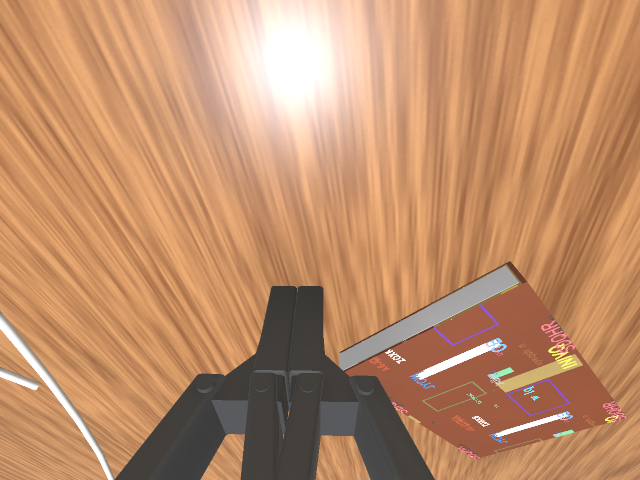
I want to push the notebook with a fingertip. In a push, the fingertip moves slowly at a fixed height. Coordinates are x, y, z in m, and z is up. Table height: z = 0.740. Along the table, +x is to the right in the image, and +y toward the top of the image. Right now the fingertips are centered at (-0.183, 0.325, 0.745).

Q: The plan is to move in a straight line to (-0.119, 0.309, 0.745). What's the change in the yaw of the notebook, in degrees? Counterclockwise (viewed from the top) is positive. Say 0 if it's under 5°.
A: -10
